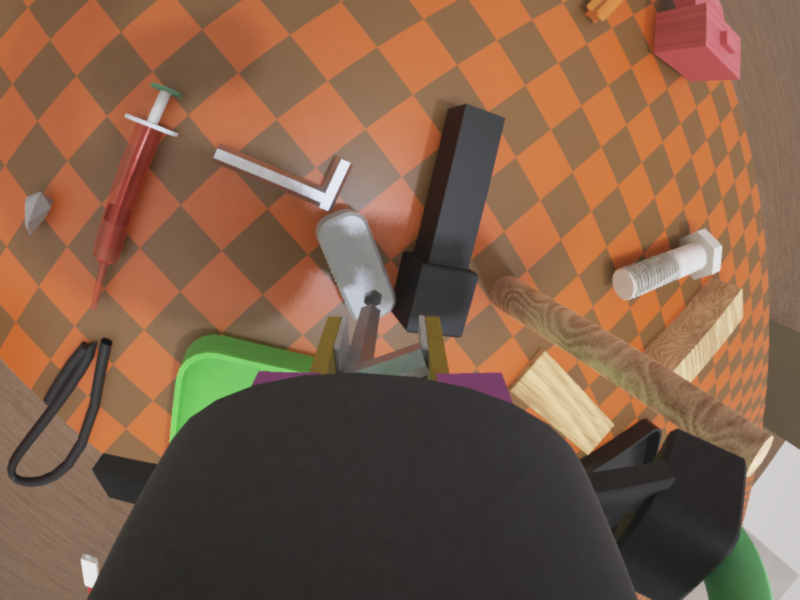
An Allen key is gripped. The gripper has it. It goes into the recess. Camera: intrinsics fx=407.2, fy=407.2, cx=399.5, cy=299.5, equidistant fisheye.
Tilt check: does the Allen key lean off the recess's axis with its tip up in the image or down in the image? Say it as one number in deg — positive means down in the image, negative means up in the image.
2
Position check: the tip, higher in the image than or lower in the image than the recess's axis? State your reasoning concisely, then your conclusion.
Tip at (370, 313), recess at (372, 298)
Gap along the axis ≈ 27.2 mm
Pushed straight in, it lands at (355, 291)
Its miss has a component of 8.9 px up in the image
Scale that way ≈ 2.25 px/mm
Offset = 8.9 / 2.25 = 4.0 mm
So: higher
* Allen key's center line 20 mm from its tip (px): (365, 334)
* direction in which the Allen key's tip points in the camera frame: [0.00, -0.29, 0.96]
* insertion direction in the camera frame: [-0.29, -0.31, 0.90]
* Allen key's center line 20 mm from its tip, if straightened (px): (384, 335)
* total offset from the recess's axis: 8.3 mm
